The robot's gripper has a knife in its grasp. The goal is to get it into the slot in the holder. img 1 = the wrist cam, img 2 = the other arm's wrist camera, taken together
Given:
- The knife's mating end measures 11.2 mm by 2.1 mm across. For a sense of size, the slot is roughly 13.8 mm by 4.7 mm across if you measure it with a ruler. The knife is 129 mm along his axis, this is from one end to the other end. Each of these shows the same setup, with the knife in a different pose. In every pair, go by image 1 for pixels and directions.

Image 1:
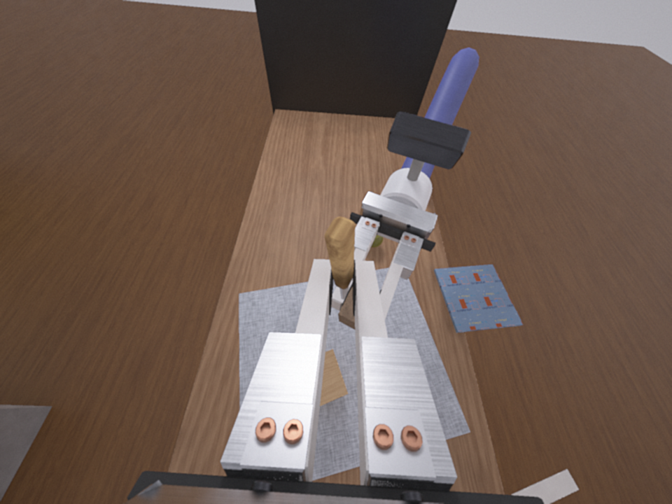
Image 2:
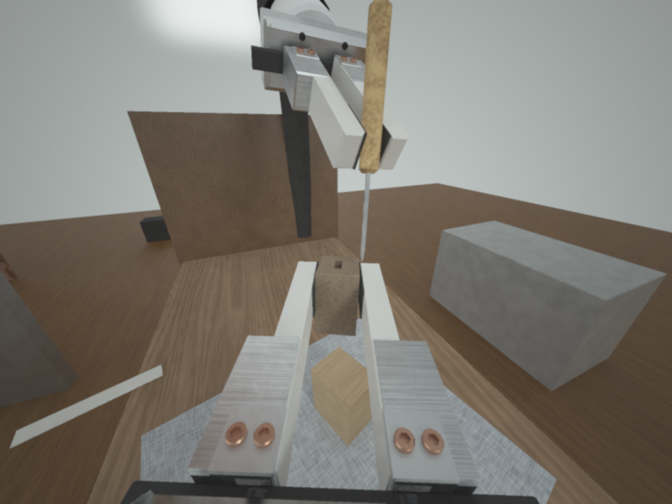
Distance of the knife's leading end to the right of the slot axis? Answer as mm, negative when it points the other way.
-12.6
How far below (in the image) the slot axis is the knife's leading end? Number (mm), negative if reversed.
-8.3
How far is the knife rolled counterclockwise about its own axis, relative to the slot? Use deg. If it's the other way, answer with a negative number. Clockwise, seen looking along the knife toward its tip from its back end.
0

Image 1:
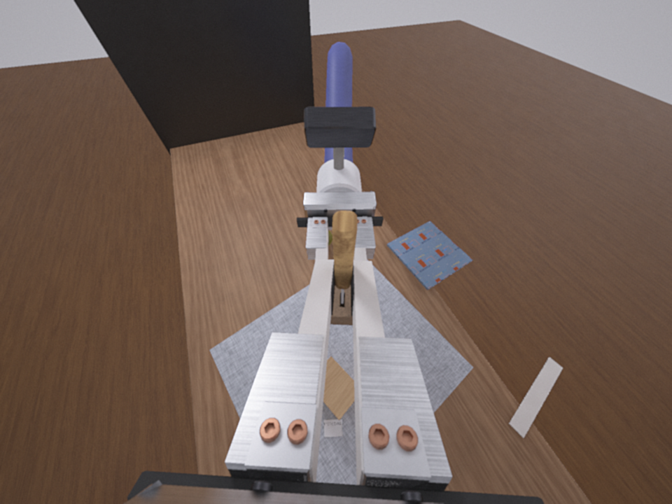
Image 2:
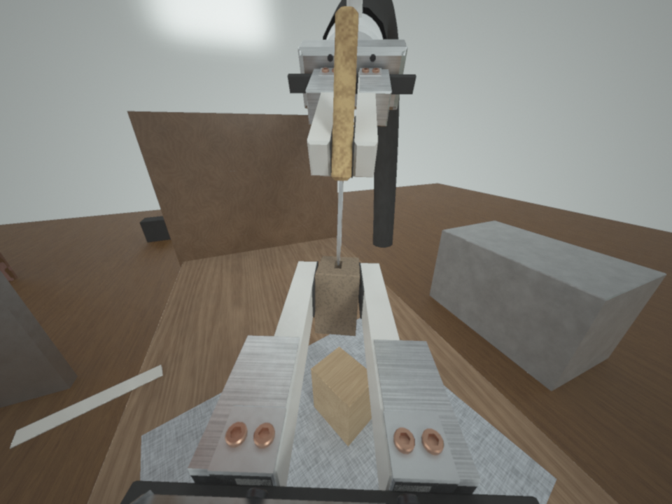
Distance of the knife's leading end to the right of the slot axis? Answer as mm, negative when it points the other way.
0.0
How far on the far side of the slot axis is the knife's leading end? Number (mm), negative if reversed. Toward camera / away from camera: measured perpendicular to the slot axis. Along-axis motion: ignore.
0.0
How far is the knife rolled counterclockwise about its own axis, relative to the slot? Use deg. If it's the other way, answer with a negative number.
0

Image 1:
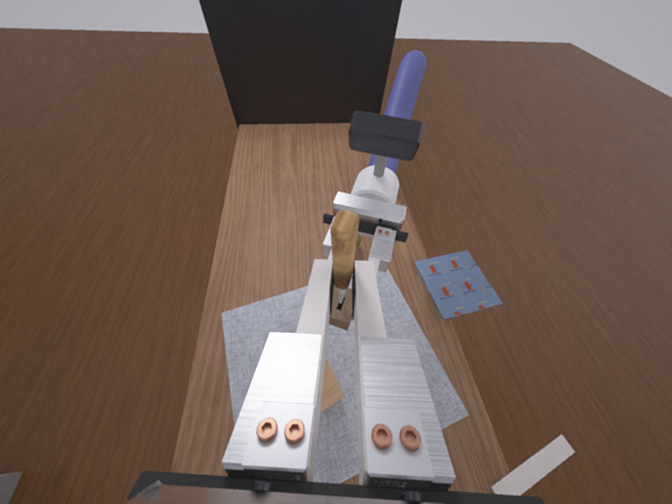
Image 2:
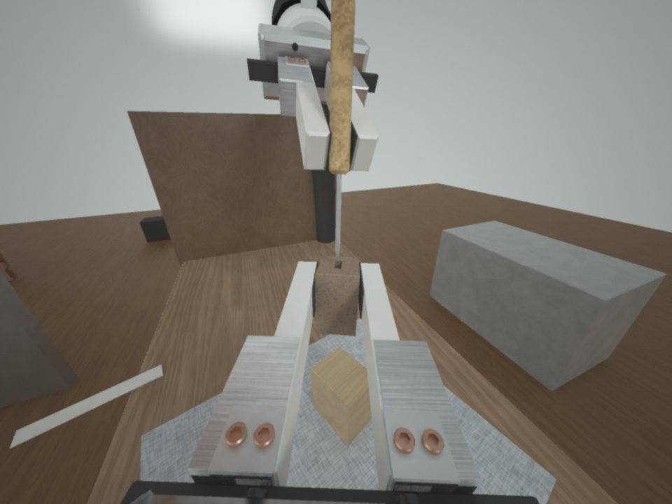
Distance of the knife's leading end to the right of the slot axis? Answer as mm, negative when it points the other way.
1.3
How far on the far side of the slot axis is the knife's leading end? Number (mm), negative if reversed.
2.0
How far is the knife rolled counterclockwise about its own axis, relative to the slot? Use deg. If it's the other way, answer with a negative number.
0

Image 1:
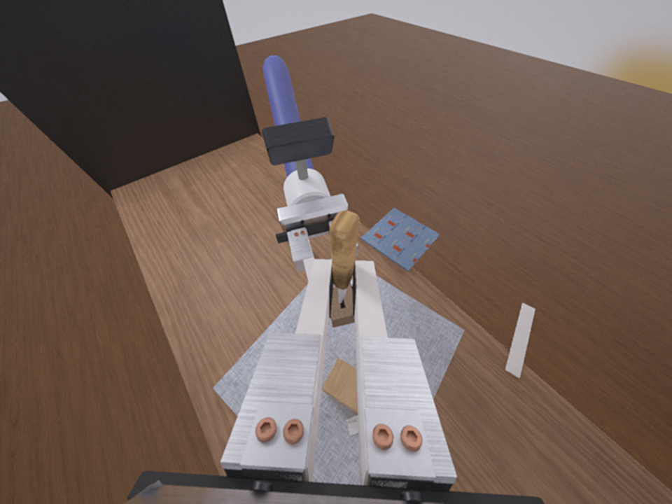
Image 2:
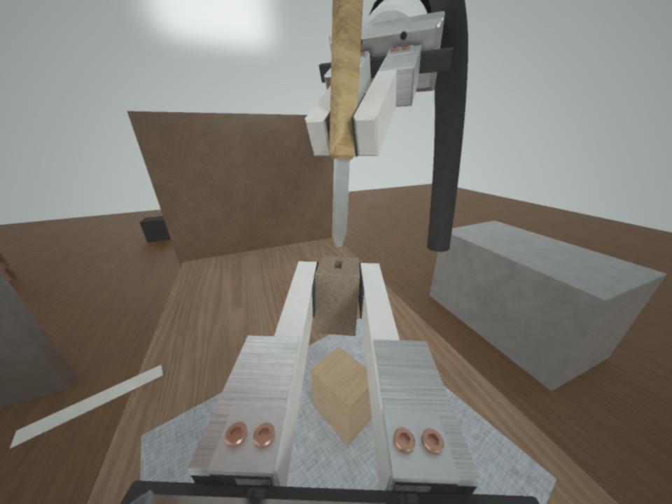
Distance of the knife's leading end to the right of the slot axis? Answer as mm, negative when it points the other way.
0.4
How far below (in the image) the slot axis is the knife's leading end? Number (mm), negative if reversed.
1.5
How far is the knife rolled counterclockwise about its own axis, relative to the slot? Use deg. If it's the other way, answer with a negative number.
-40
